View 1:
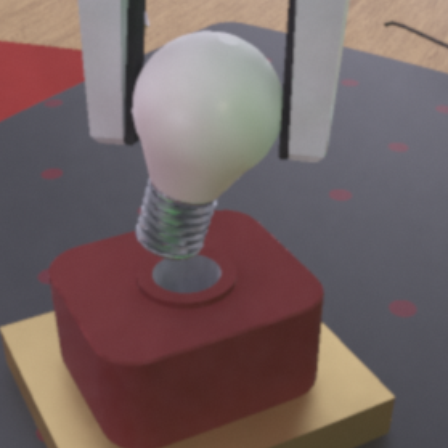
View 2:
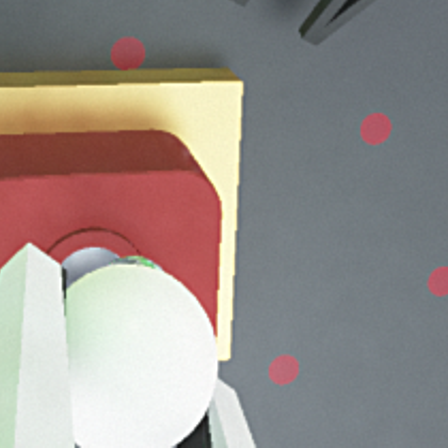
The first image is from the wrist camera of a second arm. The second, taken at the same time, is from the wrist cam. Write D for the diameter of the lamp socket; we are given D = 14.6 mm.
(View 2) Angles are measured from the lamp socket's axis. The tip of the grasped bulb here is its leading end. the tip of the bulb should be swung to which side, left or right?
left
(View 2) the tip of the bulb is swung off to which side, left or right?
right
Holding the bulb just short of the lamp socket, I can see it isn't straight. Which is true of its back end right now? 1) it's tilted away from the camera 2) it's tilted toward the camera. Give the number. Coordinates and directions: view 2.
2
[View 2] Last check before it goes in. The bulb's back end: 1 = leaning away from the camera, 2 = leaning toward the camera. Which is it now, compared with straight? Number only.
2
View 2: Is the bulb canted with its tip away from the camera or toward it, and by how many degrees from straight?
Tip away from the camera, 13°
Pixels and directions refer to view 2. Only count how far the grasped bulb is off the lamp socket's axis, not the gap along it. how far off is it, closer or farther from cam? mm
closer, 2 mm
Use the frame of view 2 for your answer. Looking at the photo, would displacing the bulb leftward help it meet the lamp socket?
Yes
